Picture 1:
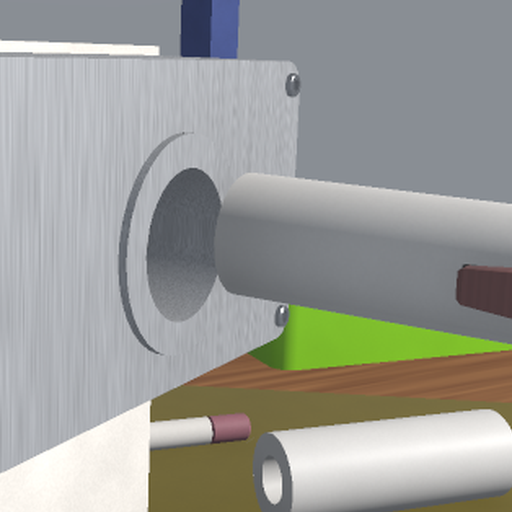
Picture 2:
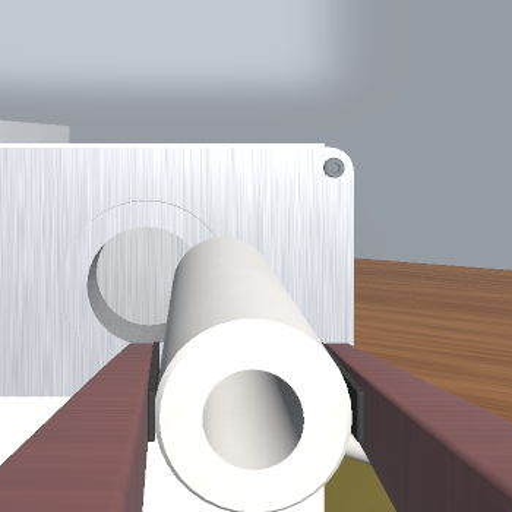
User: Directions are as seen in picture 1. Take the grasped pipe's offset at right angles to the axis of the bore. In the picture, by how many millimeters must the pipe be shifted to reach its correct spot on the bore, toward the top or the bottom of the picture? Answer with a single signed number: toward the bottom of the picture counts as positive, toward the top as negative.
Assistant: +3.9 mm

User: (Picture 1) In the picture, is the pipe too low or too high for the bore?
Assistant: It's too high in the picture.

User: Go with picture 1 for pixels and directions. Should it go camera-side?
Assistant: Yes.

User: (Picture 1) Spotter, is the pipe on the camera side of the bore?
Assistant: No

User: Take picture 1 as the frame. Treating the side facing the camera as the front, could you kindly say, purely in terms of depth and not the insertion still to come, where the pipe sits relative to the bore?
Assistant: Behind it
